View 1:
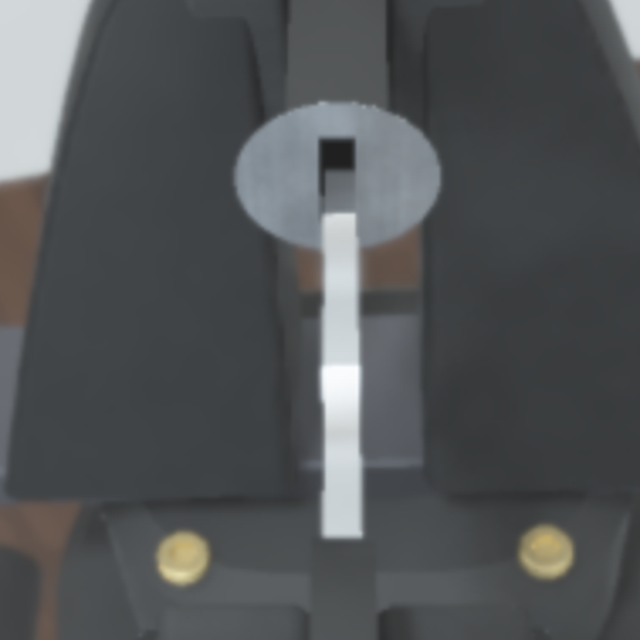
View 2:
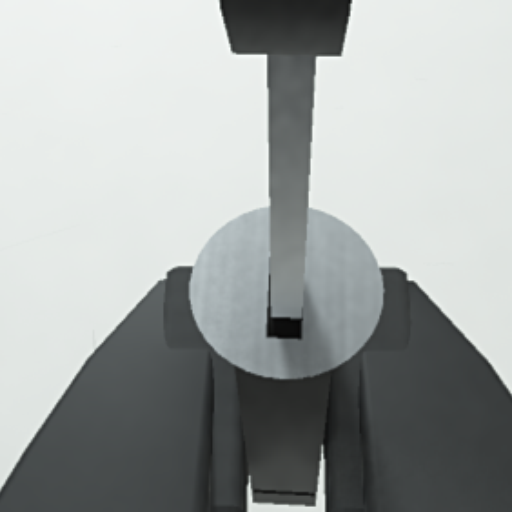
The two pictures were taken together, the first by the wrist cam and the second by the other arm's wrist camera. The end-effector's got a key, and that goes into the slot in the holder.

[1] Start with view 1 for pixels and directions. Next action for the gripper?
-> It's lined up and straight, so guide it straight in.
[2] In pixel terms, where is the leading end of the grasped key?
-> x=339, y=183
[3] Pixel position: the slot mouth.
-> x=337, y=180
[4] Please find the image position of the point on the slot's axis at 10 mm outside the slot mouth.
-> x=336, y=297
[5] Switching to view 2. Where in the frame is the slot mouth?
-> x=286, y=286
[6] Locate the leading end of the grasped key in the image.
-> x=288, y=287
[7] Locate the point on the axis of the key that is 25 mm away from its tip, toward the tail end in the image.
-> x=293, y=22
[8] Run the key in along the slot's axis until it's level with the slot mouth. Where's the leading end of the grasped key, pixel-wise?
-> x=288, y=288
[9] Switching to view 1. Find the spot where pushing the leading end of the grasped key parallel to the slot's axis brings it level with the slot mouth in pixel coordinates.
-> x=339, y=181
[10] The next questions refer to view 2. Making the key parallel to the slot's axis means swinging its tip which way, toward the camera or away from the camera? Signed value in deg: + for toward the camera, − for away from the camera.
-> 0
